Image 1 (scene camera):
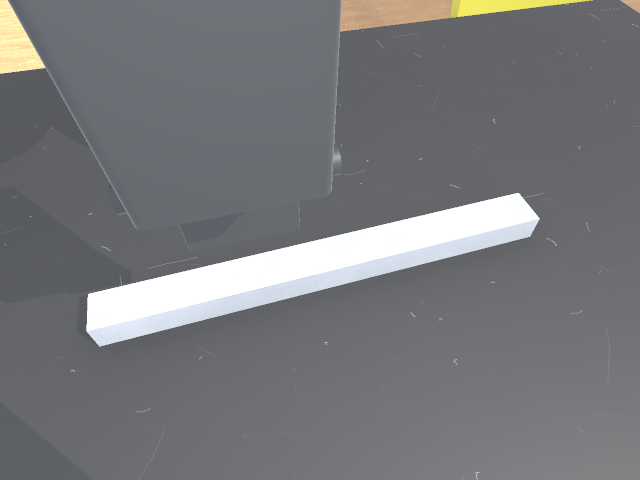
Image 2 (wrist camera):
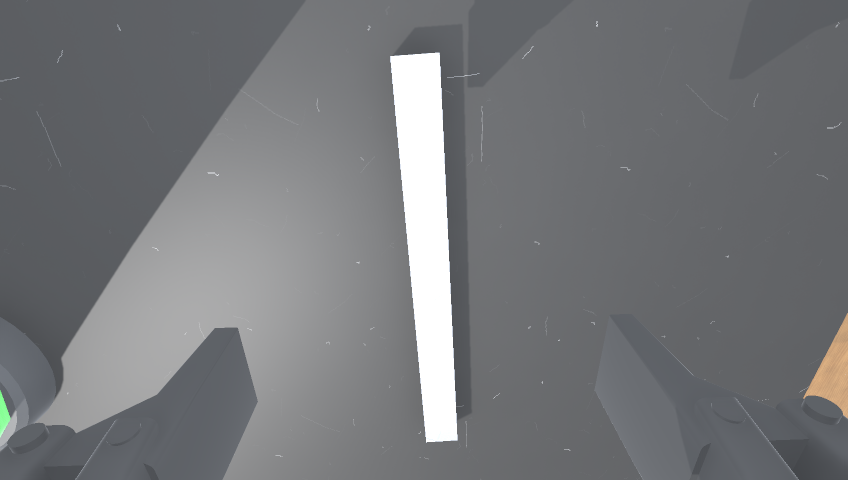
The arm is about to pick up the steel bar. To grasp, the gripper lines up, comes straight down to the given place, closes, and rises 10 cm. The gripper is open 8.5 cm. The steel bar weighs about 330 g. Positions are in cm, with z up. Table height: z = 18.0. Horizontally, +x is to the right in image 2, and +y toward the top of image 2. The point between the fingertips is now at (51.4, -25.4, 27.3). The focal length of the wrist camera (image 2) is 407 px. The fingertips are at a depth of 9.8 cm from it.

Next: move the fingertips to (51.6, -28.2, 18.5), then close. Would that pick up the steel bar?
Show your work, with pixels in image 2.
Open fingertips: (333, 280) and (515, 274)
Their height above the table: 0.5 cm
Way in: clear.
The fingers overlap it by 0.8 cm from their tips.
Width at the pads: 1.7 cm
Once gripped, the pads press on it head-on.
Weight: about 330 g
Center of mass: (430, 284), 0.3 cm horizontally from the middle of where it's gripped
The pads can hold that.
Answer: Yes
